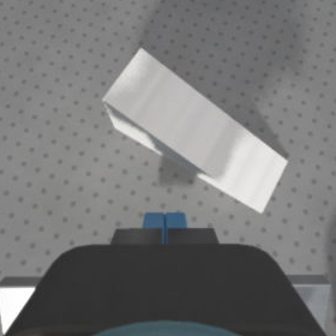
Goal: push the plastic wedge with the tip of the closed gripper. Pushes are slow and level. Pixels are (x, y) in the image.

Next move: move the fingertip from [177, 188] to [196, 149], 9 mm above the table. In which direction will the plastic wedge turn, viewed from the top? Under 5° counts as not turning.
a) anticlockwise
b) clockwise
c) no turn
a
